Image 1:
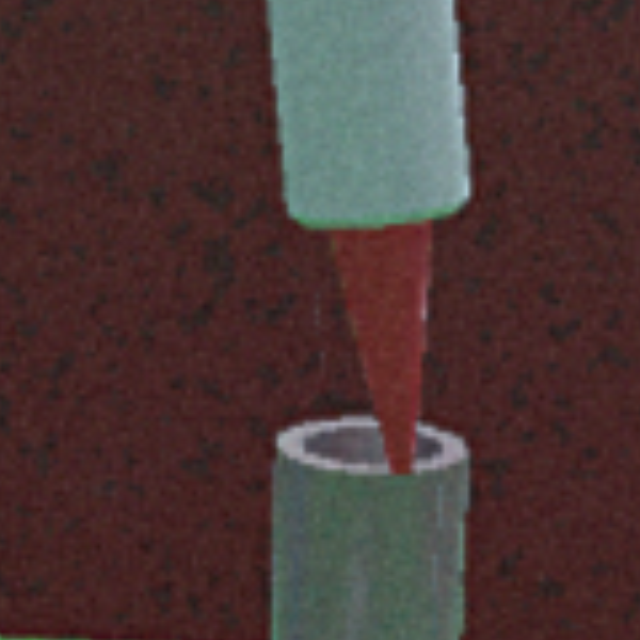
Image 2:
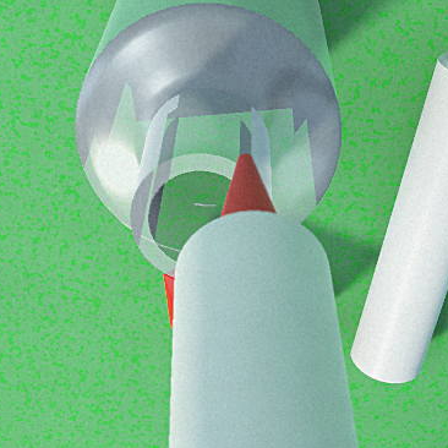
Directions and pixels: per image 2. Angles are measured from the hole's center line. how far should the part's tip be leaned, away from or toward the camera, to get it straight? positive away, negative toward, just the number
+7°
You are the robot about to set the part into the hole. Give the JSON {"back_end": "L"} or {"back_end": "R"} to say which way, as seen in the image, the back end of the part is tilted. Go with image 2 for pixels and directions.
{"back_end": "R"}
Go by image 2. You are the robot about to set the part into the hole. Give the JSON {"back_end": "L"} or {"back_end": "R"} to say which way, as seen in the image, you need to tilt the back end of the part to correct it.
{"back_end": "L"}
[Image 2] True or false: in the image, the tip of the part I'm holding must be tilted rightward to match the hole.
True
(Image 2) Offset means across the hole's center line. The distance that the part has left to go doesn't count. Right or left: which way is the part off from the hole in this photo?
It's off to the right.
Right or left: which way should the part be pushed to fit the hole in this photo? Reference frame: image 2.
It should be pushed to the left.
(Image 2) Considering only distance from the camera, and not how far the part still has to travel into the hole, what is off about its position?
It is too close to the camera
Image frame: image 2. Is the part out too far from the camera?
No
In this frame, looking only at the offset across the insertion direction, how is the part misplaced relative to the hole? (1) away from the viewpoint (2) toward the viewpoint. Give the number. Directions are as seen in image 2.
2
